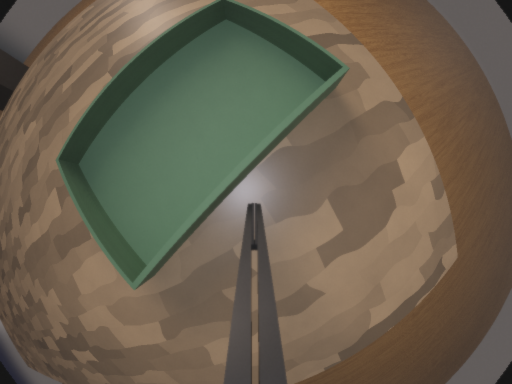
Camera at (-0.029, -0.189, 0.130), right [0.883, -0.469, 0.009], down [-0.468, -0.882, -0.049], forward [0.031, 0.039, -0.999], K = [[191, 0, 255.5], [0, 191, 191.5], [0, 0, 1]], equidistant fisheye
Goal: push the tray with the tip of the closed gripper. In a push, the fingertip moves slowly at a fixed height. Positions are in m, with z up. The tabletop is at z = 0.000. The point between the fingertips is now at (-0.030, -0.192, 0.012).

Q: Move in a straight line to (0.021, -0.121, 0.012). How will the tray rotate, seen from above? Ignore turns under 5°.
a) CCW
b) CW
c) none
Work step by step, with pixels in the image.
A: The push goes from (254, 206) to (272, 84).
In the image, it goes mostly up.
The center of mass is at (180, 113).
The push's line passes right of the center of mass.
Pushing up, right of the center of mass, turns it counterclockwise.
Answer: a

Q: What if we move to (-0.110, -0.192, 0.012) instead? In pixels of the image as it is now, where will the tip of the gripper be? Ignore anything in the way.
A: (153, 258)

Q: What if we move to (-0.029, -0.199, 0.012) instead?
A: (262, 216)

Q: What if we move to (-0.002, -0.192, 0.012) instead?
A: (294, 185)
